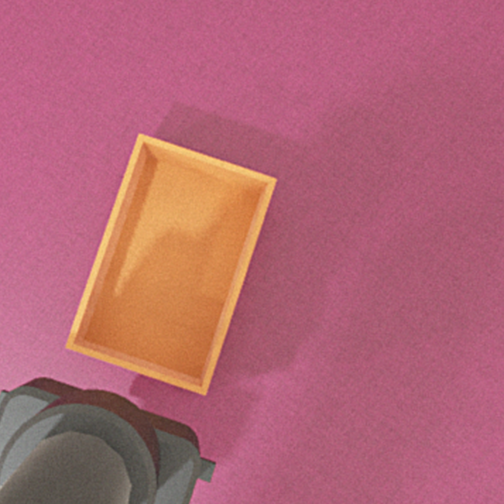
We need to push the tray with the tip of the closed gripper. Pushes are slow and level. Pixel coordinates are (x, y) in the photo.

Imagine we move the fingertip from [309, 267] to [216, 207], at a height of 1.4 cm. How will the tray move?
It slides, and turns counterclockwise by about 25° (seen from above).
